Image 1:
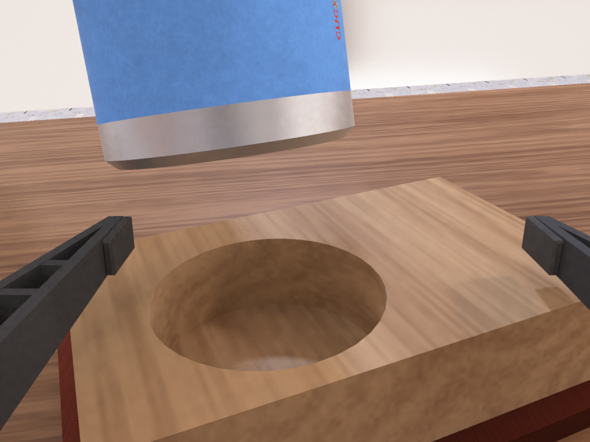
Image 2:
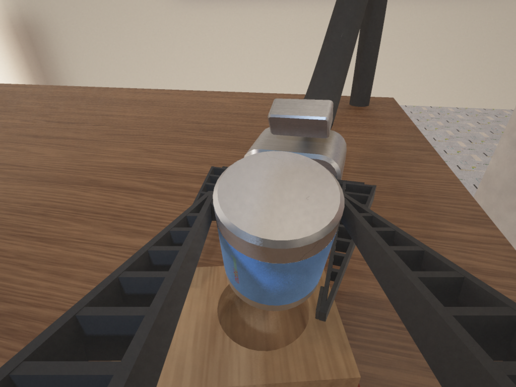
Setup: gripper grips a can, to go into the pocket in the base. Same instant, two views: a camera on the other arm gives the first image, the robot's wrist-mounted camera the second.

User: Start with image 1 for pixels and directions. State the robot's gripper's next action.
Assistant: Swing the can's upper end 4° to the right and 15° nearer to the camera, pivoting on its lower end. Shift the can 5.2 mm to the right. Then push it straight in.
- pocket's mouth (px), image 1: x=267, y=292
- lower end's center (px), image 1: x=233, y=150
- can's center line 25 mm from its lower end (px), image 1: x=214, y=28
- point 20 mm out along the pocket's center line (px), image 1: x=262, y=217
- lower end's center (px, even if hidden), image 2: x=272, y=264
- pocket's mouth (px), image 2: x=263, y=305
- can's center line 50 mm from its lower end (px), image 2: x=277, y=205
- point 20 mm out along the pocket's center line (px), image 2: x=263, y=283
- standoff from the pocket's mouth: 36.1 mm
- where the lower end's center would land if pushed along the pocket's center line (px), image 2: x=271, y=306
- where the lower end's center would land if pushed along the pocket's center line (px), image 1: x=246, y=294
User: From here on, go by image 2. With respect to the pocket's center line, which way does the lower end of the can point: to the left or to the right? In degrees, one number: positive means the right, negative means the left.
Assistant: -1
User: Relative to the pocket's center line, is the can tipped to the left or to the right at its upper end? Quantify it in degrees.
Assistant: right, 1°
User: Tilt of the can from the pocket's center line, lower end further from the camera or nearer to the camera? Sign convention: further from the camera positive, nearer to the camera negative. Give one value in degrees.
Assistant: 15
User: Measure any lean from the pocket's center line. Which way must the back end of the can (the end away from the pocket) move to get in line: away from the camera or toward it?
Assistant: Away from the camera
